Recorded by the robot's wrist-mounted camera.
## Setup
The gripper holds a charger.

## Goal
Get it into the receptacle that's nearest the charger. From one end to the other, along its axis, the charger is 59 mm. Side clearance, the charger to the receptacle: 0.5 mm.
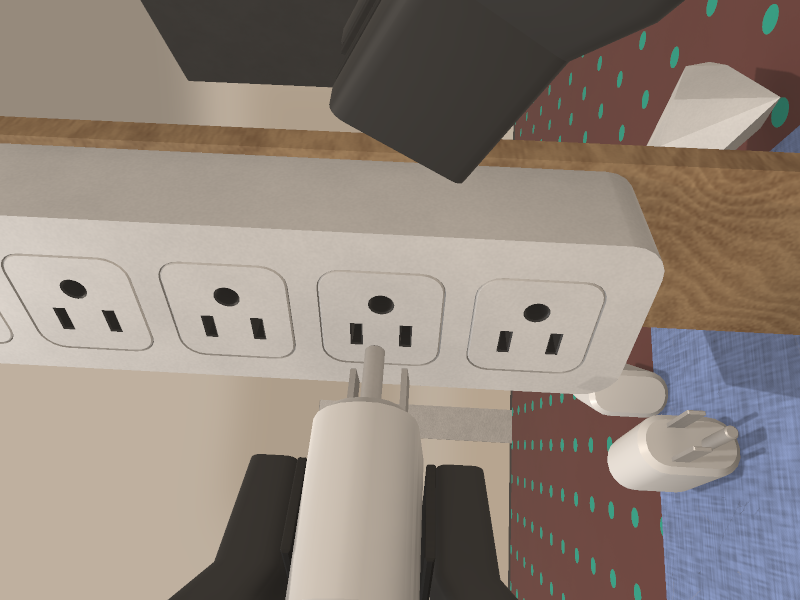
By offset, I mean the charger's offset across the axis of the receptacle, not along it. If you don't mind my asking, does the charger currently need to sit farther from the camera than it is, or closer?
closer
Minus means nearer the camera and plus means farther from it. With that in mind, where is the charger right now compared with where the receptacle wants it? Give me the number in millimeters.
+3.2 mm
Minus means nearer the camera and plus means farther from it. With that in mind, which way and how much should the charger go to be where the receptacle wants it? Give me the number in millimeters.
-3.2 mm
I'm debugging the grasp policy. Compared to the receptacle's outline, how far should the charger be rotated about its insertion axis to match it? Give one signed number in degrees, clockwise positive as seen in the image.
6.0°
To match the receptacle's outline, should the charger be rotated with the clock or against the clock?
with
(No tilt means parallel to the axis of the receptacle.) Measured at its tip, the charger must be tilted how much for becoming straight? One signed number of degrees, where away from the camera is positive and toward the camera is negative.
+7.2°
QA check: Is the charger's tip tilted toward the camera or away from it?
The tip is tilted 7.2° toward the camera.
